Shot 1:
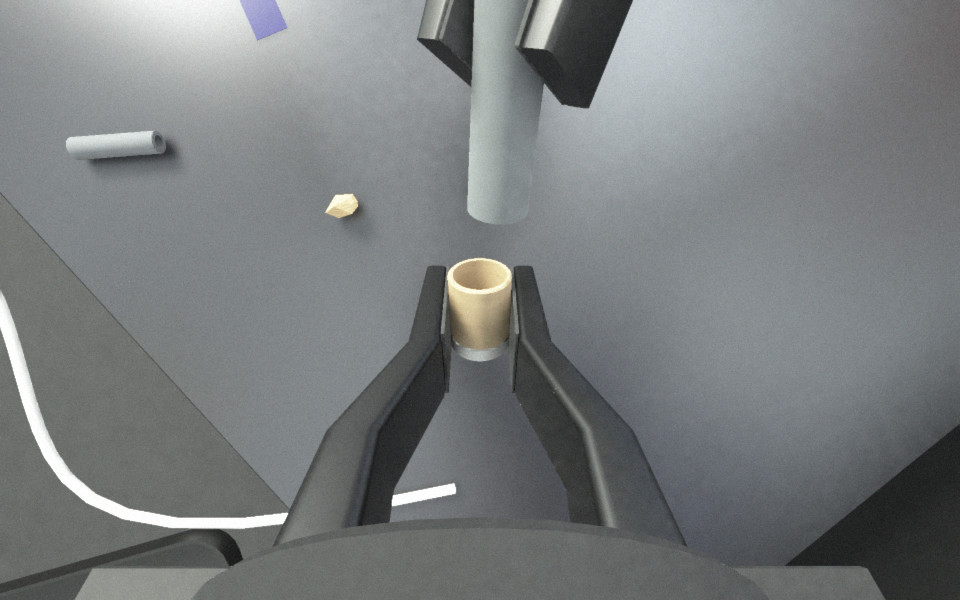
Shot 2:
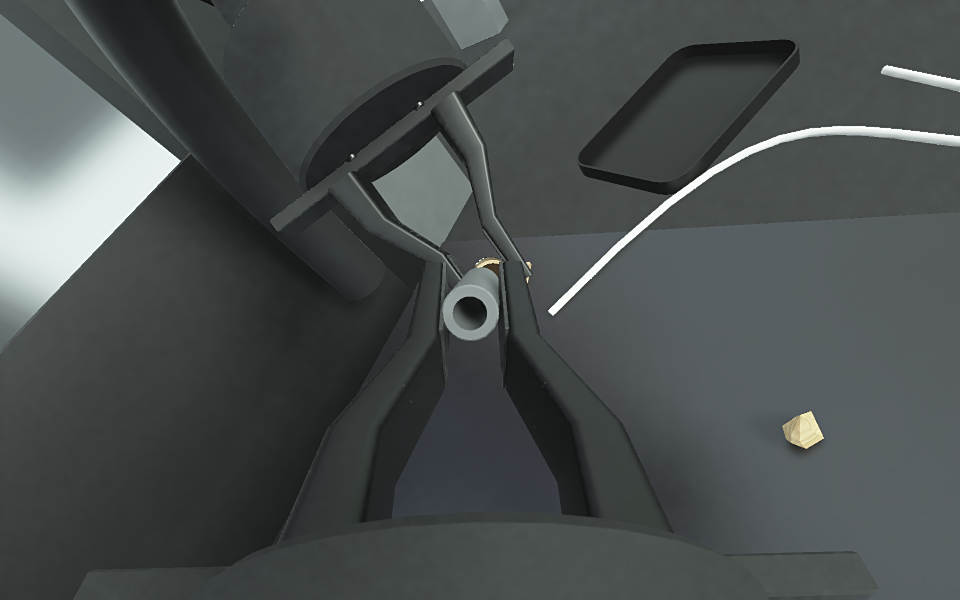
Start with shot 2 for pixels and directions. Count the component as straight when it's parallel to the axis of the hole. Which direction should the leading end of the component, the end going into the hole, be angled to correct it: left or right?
left

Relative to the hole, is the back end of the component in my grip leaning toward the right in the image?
No

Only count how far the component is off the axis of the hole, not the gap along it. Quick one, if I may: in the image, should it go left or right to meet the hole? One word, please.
right

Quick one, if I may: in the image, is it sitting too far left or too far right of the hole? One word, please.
left
